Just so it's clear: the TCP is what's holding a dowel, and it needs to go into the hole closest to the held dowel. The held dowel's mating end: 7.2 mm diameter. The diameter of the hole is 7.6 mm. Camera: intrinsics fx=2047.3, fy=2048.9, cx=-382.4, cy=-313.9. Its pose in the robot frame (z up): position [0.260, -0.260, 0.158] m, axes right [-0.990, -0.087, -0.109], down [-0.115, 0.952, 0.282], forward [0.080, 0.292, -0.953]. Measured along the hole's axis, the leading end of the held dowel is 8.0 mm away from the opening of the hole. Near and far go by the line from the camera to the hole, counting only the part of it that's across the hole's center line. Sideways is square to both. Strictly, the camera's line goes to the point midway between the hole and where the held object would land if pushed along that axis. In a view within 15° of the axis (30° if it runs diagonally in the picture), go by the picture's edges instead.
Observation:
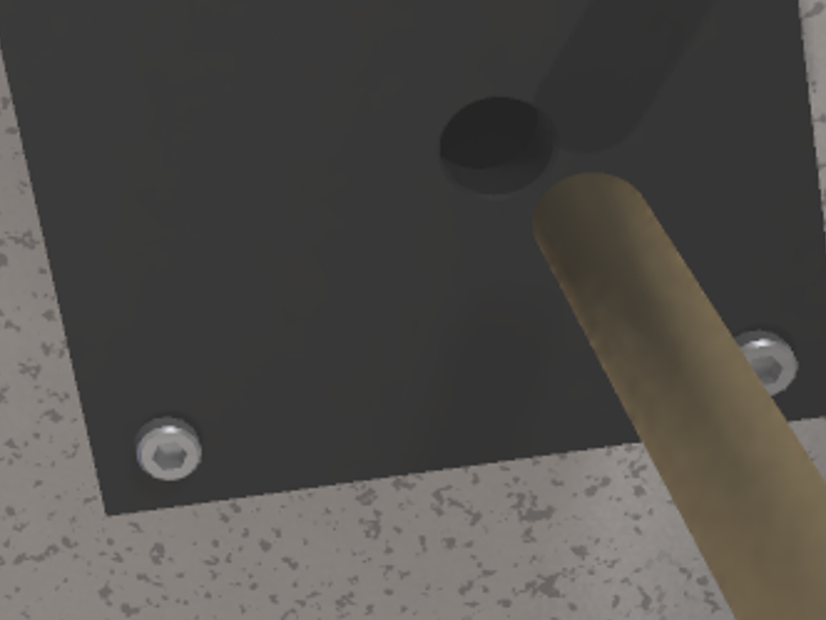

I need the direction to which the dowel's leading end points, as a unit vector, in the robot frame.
[-0.03, 0.00, -1.00]

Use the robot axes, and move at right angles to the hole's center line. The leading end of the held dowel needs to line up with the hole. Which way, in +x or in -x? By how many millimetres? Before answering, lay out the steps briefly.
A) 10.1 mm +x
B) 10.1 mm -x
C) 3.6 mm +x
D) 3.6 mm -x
Move right ≈ -2.6 mm, along [-0.77, -0.63, 0.00]
Move away from the camera ≈ -2.6 mm, along [-0.63, 0.77, 0.00]
x: -2.6 × -0.77 + -2.6 × -0.63 = 3.6 mm
=> C

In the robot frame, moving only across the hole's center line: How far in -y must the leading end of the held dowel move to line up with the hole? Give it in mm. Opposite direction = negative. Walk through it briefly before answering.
Move right ≈ -2.6 mm, along [-0.77, -0.63, 0.00]
Move away from the camera ≈ -2.6 mm, along [-0.63, 0.77, 0.00]
y: -2.6 × -0.63 + -2.6 × 0.77 = -0.4 mm
=> 0.4

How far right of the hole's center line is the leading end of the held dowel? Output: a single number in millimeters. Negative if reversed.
2.6

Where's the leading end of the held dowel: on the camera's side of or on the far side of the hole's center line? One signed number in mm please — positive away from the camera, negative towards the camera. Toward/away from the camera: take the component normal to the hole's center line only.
2.6

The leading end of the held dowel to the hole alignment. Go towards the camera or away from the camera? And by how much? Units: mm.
2.6 mm towards

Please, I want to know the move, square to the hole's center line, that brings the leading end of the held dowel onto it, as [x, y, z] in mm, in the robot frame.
[3.7, -0.4, 0.0]

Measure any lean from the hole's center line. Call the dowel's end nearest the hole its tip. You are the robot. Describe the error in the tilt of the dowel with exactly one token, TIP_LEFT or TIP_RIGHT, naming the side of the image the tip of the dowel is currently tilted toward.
TIP_RIGHT

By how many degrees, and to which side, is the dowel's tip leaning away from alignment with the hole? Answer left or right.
2 degrees, right
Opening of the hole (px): [497, 148]
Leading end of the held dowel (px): [590, 221]
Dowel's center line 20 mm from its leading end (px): [700, 411]
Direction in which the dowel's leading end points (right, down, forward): [0.14, -0.28, 0.95]
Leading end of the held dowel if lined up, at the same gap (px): [534, 208]
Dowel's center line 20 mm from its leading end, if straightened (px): [713, 411]
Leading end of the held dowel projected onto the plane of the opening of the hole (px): [551, 160]
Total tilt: 2°
